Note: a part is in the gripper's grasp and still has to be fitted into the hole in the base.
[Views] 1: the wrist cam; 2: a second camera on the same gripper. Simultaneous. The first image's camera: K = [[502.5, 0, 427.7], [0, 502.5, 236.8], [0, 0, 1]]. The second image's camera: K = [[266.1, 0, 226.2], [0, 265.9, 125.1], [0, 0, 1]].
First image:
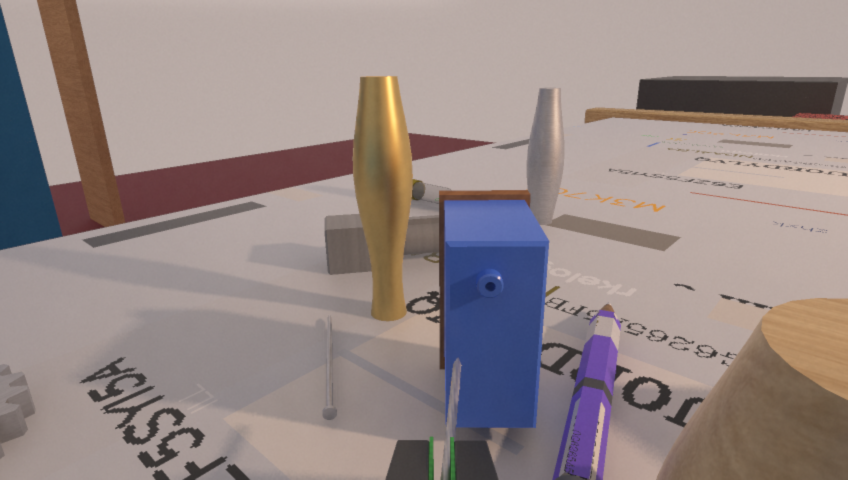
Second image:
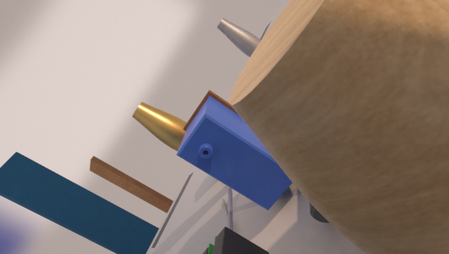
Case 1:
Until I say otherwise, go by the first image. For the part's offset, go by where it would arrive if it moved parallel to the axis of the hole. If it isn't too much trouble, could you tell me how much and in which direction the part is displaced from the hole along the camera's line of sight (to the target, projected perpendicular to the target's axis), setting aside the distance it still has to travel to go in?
16.0 mm away from the camera
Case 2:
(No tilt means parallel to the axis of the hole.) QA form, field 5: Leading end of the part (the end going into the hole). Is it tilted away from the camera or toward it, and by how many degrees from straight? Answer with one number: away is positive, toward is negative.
-2°
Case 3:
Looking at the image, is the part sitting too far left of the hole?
Yes
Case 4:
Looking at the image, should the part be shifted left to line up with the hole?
No
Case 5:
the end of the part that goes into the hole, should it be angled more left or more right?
left
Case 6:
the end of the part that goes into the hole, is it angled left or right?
right
